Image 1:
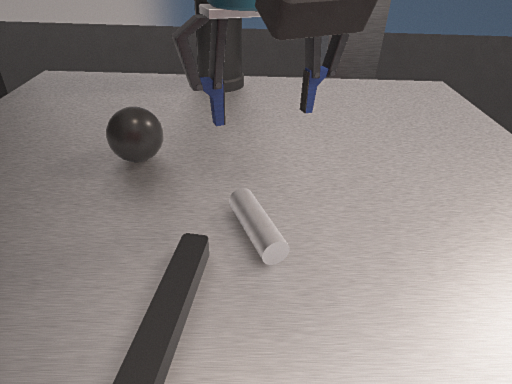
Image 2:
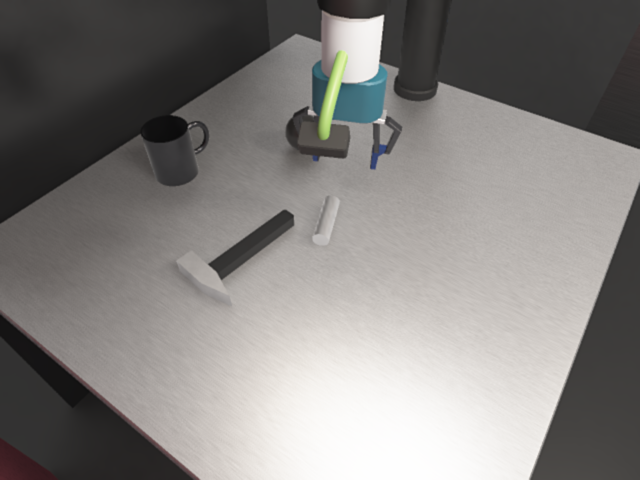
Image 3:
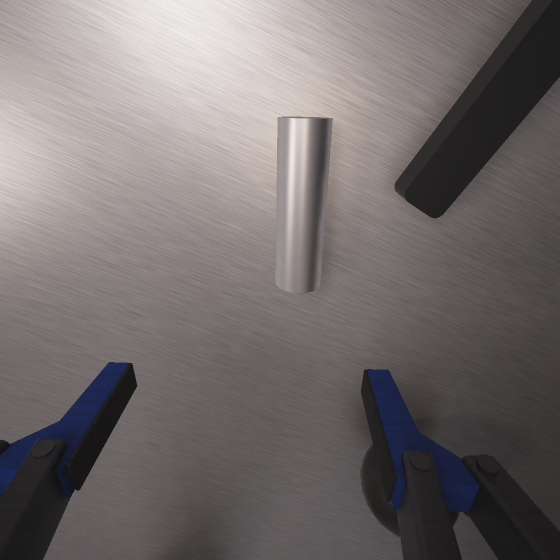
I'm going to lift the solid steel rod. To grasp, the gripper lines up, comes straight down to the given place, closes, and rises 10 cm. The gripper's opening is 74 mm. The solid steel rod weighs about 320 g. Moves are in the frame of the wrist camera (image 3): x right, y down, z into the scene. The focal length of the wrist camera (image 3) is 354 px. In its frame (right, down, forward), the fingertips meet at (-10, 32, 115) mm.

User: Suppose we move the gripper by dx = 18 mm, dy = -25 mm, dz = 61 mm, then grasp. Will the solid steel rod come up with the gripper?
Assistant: No.
